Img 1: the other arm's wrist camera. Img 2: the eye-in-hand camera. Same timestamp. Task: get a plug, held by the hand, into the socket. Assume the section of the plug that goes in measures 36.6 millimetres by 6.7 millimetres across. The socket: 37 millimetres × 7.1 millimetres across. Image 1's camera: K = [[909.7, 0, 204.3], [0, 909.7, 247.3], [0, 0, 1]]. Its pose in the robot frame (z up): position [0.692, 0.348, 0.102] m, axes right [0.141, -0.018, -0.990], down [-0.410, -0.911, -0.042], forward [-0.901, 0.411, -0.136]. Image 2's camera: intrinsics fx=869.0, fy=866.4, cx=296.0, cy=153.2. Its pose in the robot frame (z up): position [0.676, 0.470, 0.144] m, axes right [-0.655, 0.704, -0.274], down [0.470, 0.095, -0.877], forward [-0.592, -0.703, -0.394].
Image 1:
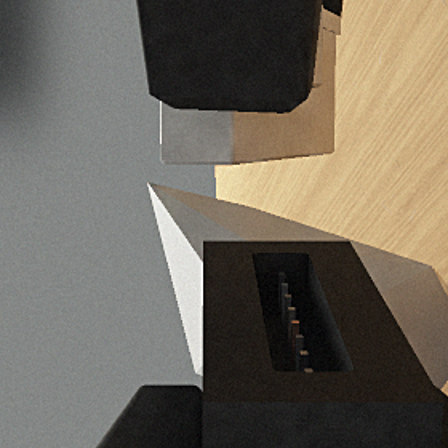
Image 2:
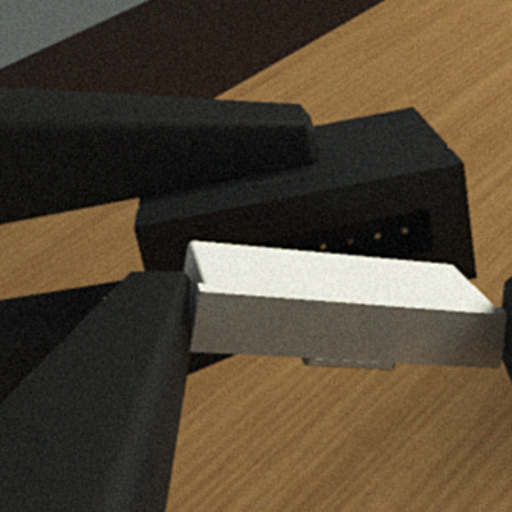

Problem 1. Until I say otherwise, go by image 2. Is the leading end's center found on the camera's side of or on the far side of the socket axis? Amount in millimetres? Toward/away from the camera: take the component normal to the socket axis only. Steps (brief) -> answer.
Image 2: leading end at (322, 276), socket at (310, 253)
Image 1: leading end at (261, 158), socket at (293, 301)
Let g be the gap along the axis, d the offset away from image 2's camera, and s the offset to the right in image 2
s ≈ 0.6 mm
In image 2 it looks 3.3 mm out along the axis: 0.43 g + 0.9 d - 0.01 s = 3.3
In image 1 it looks 14.4 mm out along the axis: 0.95 g + 0.06 d + 0.32 s = 14.4
Solving: g = 15.2 mm, d = -3.6 mm
=> 3.6 mm to the camera's side

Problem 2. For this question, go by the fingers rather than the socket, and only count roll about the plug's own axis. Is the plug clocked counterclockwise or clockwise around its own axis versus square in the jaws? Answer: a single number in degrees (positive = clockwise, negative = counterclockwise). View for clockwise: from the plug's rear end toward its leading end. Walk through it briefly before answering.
Across its leading end, its midline runs from (184, 264) to (448, 287)
Square in the fingers, that would run from (182, 288) to (451, 265)
So it's rolled about 10° clockwise
=> 10

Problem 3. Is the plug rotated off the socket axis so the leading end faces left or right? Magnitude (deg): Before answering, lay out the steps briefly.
Leading end at (322, 276)
10 mm back along its center line: (344, 309)
If it were straight, that would be at (333, 313)
The difference has a component of 11.8 px right
At about 8.3 px/mm, that's 11.8 / 8.3 = 1.4 mm
Its rear end leans asin(1.4 / 10) = 8° that way, so its leading end points left
=> 8 degrees left

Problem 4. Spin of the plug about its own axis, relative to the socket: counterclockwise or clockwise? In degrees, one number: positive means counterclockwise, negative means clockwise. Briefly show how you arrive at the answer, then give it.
Across its leading end, its midline runs from (184, 264) to (448, 287)
Matched to the socket, that would run from (185, 313) to (451, 241)
So it's rolled about 21° clockwise
=> -21

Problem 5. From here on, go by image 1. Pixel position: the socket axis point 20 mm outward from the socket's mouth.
(299, 110)

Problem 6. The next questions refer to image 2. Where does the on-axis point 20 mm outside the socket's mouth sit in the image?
(329, 318)

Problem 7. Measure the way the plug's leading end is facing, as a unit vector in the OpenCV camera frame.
[-0.24, -0.27, 0.93]

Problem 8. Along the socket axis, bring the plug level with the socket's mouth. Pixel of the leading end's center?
(308, 231)

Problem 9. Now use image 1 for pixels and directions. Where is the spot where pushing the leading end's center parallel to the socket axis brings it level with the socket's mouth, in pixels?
(259, 300)
